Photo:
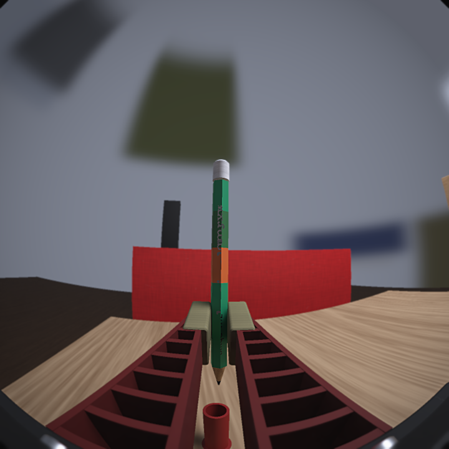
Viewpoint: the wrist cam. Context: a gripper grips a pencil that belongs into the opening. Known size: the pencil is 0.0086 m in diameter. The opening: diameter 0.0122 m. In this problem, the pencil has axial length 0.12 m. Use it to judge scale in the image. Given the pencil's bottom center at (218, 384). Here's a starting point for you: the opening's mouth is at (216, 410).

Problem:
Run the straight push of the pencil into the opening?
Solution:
No. Shift the pencil 2 mm left. Then guide it straight in.
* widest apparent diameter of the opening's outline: 21 px
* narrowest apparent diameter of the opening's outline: 12 px
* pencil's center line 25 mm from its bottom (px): (218, 346)
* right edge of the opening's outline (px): (226, 410)
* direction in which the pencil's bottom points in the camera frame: [-0.01, 0.98, -0.20]
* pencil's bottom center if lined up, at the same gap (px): (215, 383)
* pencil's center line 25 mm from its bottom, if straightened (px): (218, 346)
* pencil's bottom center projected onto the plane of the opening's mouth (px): (218, 411)
